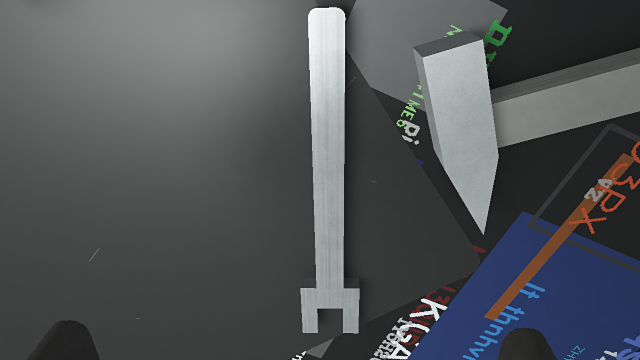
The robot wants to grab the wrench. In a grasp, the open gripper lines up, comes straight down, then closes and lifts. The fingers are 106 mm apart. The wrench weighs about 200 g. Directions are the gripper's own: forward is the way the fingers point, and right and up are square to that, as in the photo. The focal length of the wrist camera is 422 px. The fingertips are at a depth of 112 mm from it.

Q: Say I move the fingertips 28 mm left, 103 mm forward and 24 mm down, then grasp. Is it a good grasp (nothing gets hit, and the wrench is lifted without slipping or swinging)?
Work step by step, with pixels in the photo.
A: Open fingertips: [155, 214] and [362, 216]
Their height above the table: 4 mm
Way in: clear.
The fingers overlap it by 5 mm from their tips.
Width at the pads: 14 mm
Once gripped, the pads press on it head-on.
Weight: about 200 g
Center of mass: [329, 212], 3 mm horizontally from the middle of where it's gripped
The pads can hold that.
Answer: Yes

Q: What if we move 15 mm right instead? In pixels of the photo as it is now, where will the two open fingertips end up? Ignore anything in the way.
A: [151, 344] and [553, 351]

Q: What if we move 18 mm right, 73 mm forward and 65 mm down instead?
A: [240, 319] and [458, 323]
